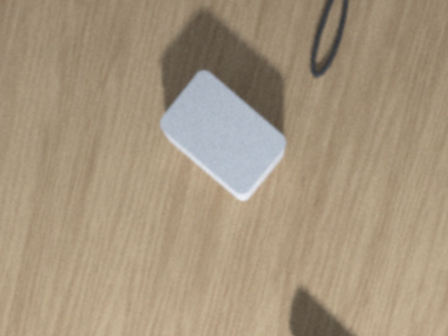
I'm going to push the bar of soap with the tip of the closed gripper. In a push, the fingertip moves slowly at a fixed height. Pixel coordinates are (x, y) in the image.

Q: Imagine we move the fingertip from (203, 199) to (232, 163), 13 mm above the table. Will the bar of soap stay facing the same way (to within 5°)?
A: No
